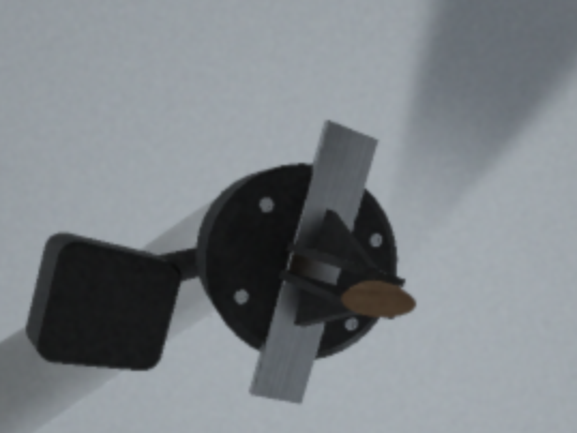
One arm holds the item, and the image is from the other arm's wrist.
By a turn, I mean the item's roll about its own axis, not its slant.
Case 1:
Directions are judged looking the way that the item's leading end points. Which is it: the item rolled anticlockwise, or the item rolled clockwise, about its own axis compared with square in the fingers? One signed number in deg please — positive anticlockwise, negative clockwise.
-12
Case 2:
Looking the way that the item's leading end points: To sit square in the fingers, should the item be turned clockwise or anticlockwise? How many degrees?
12° anticlockwise
